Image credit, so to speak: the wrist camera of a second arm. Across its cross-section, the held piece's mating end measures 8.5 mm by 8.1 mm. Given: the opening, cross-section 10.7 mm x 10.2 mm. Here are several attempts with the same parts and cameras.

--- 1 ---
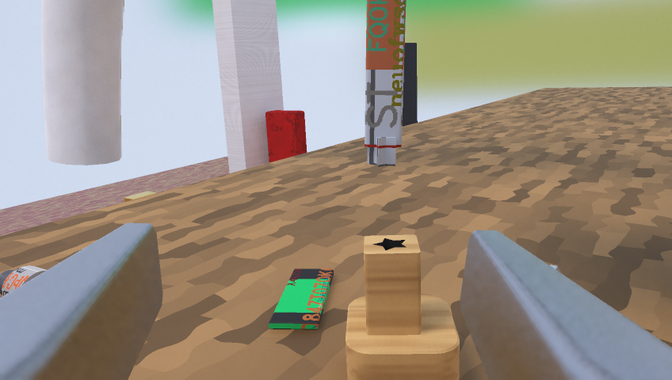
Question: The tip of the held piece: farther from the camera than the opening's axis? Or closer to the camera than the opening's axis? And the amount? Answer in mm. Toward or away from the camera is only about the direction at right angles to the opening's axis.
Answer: 1.7 mm farther

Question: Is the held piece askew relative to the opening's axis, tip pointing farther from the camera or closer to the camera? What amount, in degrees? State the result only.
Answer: 1° closer

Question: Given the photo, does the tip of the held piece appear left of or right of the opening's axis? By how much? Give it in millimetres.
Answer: 1.9 mm left
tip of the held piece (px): (382, 164)
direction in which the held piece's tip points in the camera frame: [0.00, 0.97, 0.23]

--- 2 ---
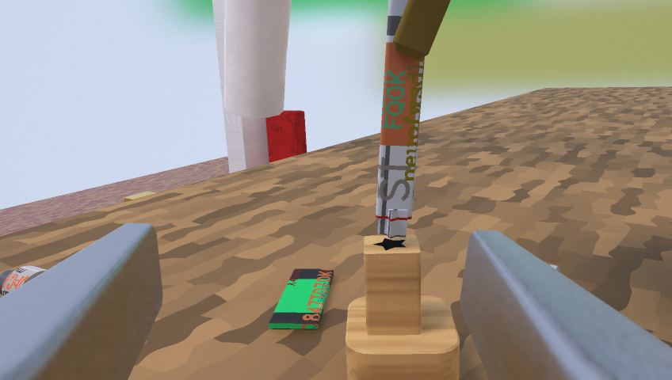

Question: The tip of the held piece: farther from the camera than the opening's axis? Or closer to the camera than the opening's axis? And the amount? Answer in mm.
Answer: 0.1 mm farther

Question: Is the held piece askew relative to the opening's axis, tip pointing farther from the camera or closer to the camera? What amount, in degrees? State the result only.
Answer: 1° farther

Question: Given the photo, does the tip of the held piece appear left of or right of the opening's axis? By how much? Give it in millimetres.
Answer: 0.5 mm right
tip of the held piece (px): (392, 233)
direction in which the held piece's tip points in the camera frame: [-0.04, 0.96, 0.26]

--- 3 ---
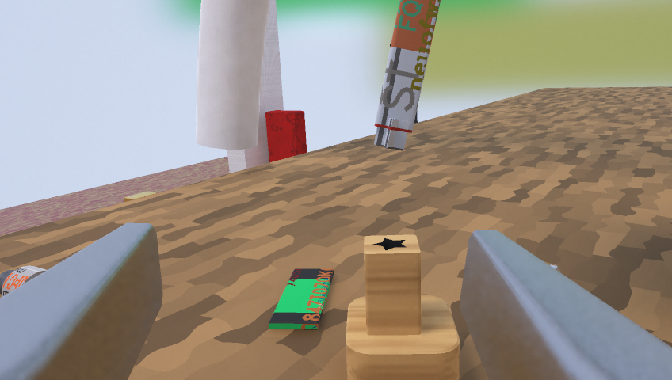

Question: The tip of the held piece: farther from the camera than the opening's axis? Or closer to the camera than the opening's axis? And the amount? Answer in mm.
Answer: 1.5 mm closer

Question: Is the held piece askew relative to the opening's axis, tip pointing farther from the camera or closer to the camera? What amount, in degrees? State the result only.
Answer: 3° closer

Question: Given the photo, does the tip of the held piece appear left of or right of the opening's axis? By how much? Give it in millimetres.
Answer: 0.1 mm right
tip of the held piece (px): (389, 147)
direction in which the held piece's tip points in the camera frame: [-0.18, 0.96, 0.22]

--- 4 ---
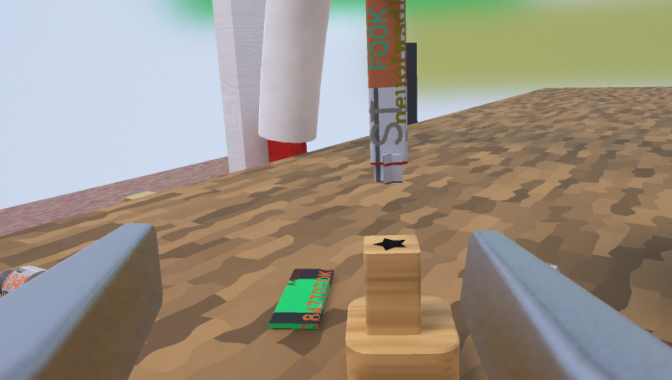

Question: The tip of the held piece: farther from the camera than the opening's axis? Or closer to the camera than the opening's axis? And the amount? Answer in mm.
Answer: 0.0 mm

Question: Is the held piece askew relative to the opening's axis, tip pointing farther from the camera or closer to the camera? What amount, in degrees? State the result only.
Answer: 0°

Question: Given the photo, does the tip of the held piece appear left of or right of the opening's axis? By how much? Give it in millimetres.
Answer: 0.0 mm
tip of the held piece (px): (389, 181)
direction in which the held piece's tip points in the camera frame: [0.05, 0.97, 0.24]

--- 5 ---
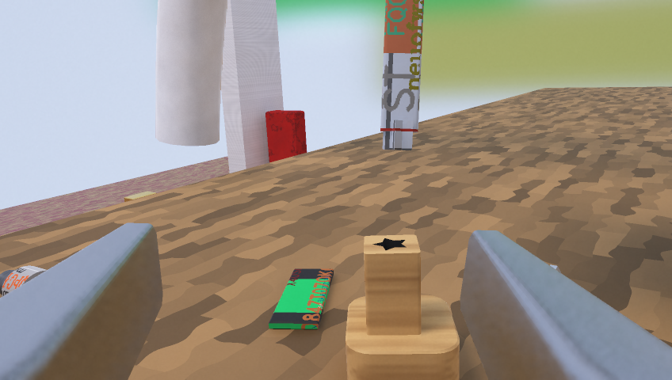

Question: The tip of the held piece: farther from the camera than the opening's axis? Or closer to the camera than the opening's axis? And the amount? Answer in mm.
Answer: 0.2 mm closer

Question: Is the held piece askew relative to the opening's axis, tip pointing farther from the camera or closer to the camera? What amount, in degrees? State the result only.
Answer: 11° closer

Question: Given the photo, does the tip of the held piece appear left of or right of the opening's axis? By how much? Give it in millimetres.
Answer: 2.7 mm right
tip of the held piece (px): (398, 150)
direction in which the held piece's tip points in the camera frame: [-0.03, 1.00, 0.07]
